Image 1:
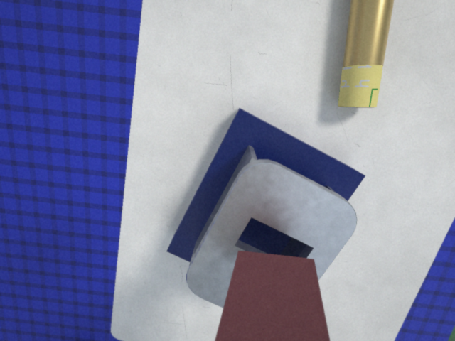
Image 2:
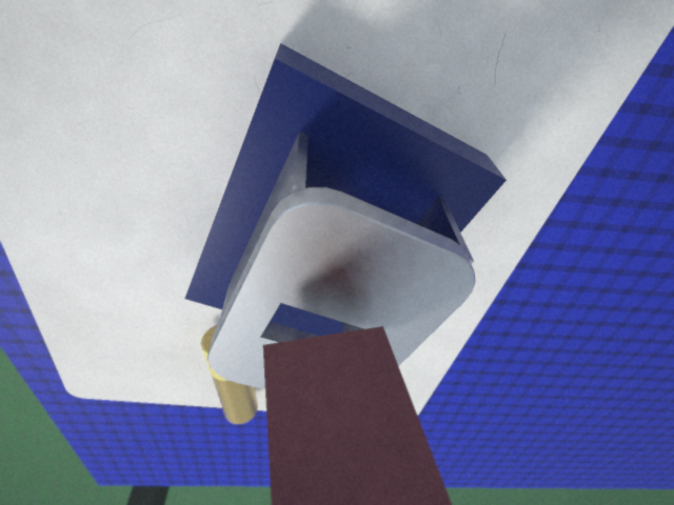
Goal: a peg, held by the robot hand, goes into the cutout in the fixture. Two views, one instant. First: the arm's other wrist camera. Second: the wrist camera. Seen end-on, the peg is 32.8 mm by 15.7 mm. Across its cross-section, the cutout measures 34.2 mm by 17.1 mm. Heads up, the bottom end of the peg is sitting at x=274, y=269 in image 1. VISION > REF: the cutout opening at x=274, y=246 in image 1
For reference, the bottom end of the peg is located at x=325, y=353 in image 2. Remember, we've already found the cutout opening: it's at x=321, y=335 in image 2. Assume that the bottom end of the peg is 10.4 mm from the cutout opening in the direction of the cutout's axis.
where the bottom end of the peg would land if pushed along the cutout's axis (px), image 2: x=324, y=325
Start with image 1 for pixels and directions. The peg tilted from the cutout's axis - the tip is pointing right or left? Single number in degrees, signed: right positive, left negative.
9
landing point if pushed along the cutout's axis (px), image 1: x=271, y=255
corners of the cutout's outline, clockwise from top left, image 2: x=280, y=302, x=382, y=334, x=356, y=363, x=259, y=337
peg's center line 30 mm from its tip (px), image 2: x=348, y=462
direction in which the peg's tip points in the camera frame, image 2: [-0.19, -0.59, 0.78]
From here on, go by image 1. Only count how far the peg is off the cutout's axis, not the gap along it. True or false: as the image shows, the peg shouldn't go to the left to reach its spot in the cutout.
True
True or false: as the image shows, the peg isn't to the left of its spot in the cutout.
False
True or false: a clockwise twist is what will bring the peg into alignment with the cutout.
True
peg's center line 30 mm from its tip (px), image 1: x=272, y=327
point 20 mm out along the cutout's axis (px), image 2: x=322, y=395
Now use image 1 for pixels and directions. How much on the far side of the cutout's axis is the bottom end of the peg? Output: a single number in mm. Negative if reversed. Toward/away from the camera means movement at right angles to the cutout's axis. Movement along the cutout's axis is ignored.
4.7
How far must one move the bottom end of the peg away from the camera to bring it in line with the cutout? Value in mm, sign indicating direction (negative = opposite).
-4.7
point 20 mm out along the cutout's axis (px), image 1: x=280, y=273
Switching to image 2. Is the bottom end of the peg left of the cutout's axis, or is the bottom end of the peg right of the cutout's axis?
right
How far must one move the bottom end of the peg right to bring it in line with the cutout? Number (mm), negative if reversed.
-1.0
